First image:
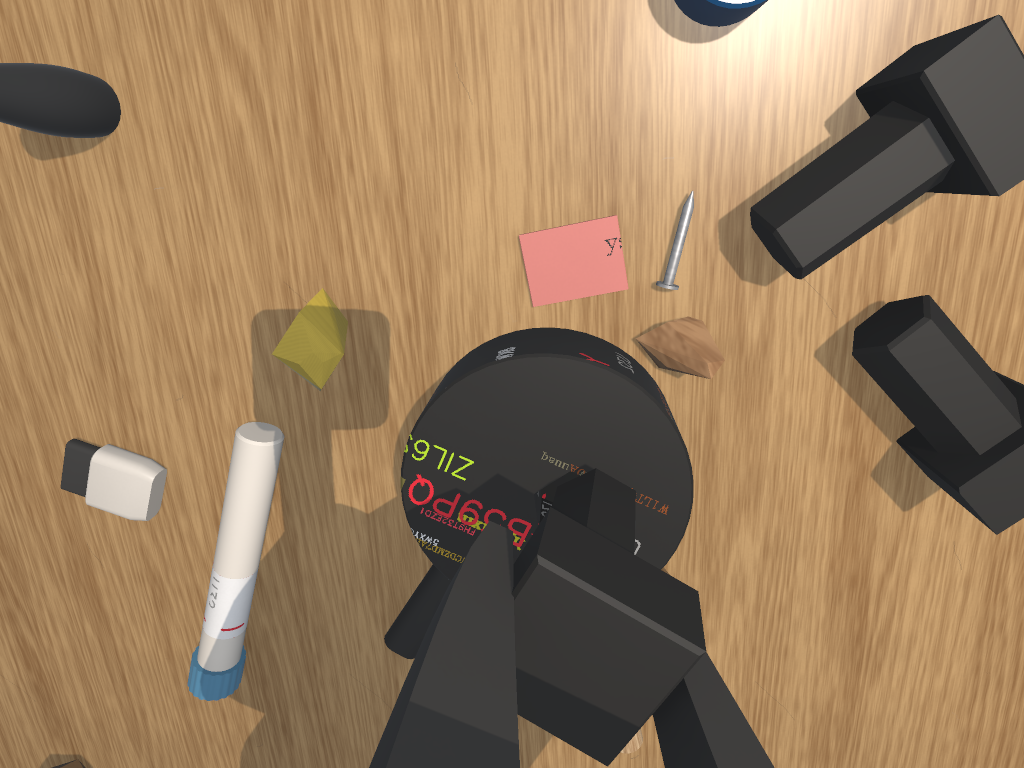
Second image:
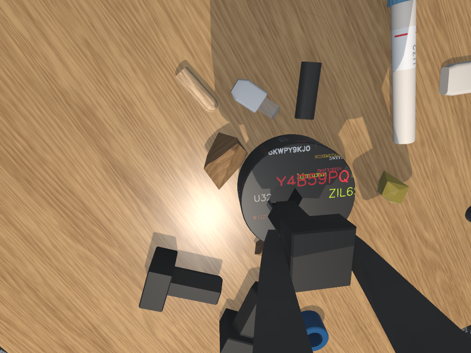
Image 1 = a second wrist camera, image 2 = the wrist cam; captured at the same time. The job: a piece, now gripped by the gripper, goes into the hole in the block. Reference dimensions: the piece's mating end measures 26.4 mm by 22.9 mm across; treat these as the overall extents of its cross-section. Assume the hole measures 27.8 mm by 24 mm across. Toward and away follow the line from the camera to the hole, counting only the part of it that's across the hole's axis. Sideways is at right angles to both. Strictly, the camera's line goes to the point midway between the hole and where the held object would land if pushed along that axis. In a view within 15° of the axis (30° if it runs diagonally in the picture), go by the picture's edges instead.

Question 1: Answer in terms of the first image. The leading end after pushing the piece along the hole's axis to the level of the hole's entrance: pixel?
(595, 493)
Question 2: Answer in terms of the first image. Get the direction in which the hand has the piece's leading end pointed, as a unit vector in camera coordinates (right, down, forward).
[0.19, -0.30, 0.93]
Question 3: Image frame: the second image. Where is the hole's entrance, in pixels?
(285, 199)
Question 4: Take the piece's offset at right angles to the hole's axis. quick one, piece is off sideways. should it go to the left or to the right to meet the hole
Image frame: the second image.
to the right
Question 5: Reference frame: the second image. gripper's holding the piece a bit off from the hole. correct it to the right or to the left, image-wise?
to the right
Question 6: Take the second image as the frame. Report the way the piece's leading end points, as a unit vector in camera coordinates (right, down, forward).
[-0.17, -0.25, 0.95]
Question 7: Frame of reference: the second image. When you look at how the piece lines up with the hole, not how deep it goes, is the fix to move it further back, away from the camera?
No
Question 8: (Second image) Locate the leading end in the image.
(283, 214)
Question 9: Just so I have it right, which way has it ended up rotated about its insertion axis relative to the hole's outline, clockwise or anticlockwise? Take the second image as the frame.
Clockwise
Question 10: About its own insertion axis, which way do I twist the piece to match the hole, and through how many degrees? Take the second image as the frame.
Counterclockwise, through 4 degrees.
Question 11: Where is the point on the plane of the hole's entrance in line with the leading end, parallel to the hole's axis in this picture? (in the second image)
(281, 210)
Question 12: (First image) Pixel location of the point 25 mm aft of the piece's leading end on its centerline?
(589, 554)
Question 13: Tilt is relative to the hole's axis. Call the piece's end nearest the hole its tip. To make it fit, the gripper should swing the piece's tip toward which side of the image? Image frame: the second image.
Right
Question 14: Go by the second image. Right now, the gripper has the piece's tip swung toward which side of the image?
Left
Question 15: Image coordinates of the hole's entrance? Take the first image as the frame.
(574, 511)
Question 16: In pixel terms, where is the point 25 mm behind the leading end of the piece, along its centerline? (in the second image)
(295, 228)
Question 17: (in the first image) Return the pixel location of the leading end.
(596, 506)
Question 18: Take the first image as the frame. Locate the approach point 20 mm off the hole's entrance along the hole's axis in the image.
(575, 547)
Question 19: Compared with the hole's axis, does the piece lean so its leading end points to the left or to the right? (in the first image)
right
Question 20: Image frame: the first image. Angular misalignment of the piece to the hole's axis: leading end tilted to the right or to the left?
right
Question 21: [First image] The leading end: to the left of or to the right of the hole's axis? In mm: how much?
6.7 mm right
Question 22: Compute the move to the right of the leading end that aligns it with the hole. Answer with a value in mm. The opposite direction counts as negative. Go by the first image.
-6.7
